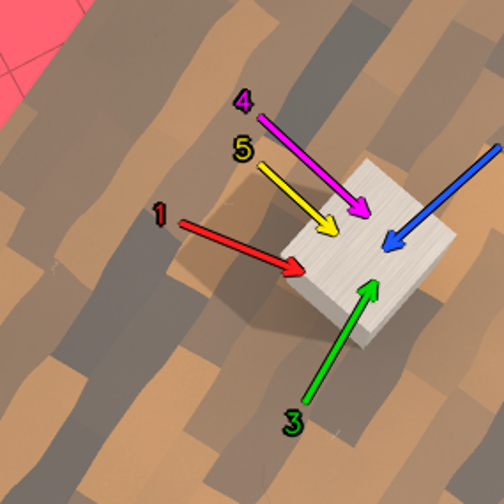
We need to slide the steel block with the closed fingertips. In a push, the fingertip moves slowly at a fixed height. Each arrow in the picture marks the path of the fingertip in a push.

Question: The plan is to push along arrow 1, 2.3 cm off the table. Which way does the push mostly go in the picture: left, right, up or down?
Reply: right

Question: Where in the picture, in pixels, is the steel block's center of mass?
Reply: [365, 260]

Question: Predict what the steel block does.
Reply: It slides, and turns counterclockwise by about 20° (seen from above).
